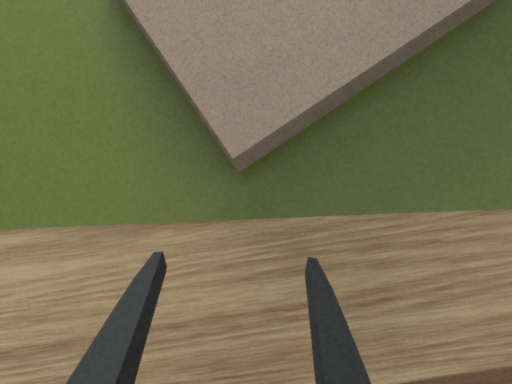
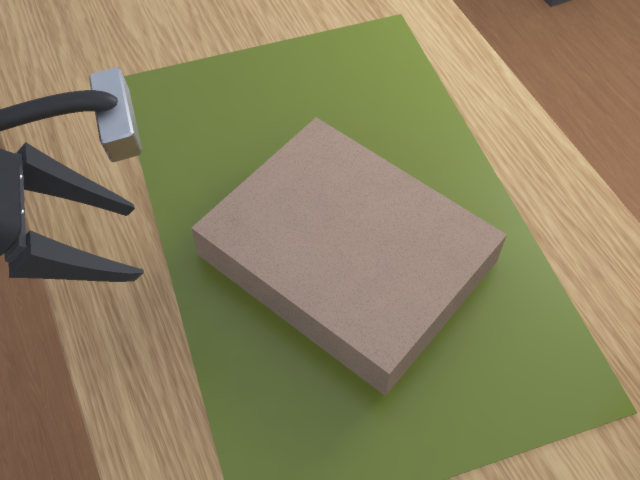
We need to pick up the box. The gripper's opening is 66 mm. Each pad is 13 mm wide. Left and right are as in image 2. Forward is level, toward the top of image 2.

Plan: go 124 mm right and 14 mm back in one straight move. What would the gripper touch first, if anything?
The box
